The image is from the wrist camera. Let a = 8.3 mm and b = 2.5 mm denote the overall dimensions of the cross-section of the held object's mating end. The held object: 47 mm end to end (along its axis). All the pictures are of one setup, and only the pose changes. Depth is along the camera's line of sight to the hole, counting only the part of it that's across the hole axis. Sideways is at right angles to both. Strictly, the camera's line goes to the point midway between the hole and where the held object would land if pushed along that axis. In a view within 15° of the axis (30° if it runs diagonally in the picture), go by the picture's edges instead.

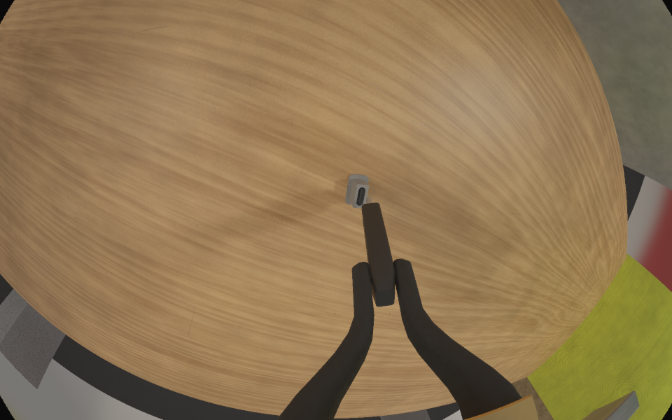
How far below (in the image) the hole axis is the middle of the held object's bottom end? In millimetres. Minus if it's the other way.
1.2

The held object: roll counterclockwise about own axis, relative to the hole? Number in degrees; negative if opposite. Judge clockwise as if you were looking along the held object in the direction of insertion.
17

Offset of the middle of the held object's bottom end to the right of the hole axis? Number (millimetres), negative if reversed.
2.3

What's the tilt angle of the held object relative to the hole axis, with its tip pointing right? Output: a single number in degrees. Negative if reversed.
9

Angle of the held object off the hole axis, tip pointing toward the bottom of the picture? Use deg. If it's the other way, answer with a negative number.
-10

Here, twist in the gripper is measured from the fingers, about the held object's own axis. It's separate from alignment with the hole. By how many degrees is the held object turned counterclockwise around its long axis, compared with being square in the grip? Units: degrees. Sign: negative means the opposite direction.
3

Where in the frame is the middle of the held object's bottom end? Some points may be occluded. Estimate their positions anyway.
[369, 204]

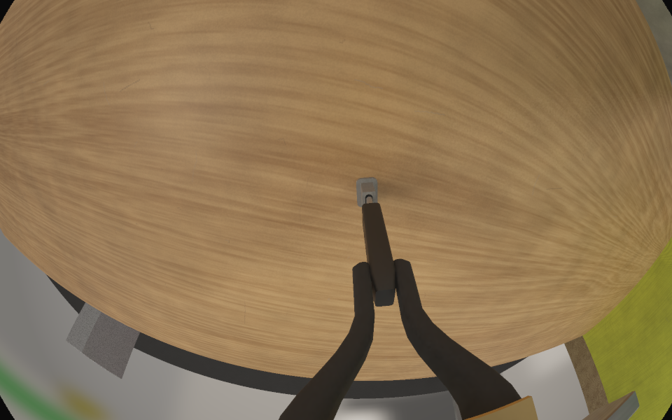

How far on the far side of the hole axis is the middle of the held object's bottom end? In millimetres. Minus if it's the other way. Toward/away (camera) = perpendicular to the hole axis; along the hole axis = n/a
0.0

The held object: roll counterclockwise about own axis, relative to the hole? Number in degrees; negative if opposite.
0

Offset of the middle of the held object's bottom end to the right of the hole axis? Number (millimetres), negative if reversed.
0.0

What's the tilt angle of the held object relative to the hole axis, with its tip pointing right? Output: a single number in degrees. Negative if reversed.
0

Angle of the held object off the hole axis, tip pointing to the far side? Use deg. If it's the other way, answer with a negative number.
0

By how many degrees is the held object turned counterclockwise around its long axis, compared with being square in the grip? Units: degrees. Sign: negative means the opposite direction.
0

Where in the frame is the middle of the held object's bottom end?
[369, 204]

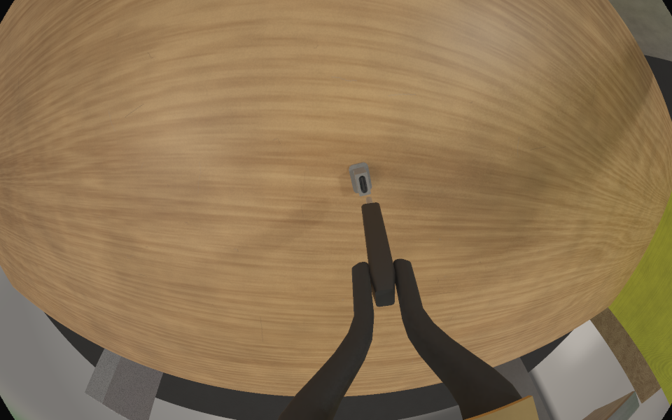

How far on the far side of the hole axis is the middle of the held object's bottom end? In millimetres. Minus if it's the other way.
4.2

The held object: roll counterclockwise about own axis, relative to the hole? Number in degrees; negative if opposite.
-4

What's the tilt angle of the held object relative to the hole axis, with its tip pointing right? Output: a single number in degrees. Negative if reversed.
6

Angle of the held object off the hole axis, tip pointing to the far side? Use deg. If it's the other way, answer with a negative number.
-5

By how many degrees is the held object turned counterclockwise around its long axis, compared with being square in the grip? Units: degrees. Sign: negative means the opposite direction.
4

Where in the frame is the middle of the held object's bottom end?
[369, 204]

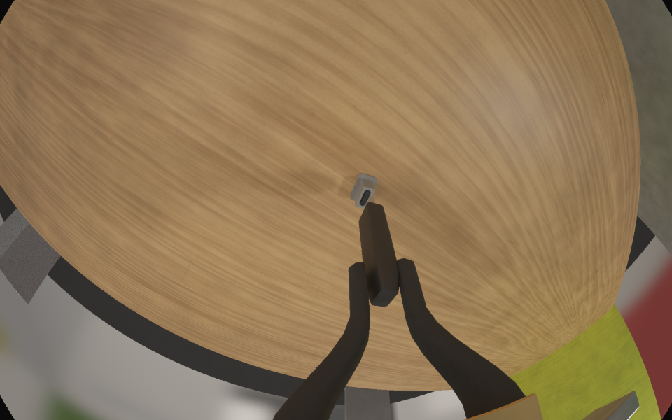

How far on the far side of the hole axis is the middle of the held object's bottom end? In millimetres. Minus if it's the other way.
-1.5

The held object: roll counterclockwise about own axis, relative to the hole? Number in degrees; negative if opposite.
1

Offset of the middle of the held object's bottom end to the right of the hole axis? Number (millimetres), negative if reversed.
1.2

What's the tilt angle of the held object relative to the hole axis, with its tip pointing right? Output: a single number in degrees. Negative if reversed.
0

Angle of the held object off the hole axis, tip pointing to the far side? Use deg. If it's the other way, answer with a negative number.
0

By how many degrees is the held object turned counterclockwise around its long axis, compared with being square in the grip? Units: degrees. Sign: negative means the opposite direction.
-22

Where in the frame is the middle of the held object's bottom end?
[368, 204]

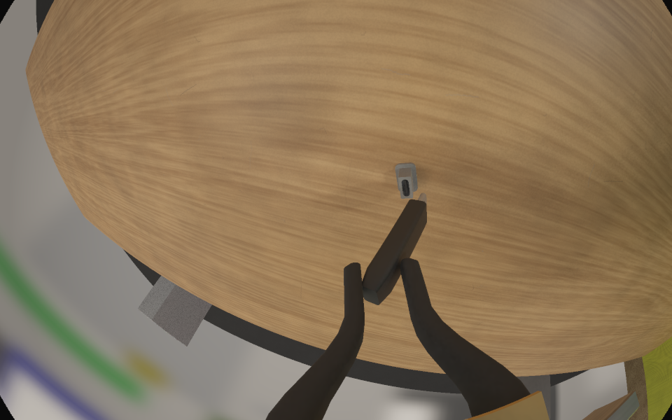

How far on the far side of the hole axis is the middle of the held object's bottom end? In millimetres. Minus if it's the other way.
0.0

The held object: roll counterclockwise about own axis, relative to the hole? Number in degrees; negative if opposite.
-2

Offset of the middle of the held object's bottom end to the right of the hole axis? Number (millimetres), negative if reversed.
8.1

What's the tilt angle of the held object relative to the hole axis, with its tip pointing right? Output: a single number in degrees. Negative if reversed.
18

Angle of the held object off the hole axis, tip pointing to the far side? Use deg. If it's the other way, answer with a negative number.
-3

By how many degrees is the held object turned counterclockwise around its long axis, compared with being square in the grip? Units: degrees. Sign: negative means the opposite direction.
11

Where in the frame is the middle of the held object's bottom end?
[423, 200]
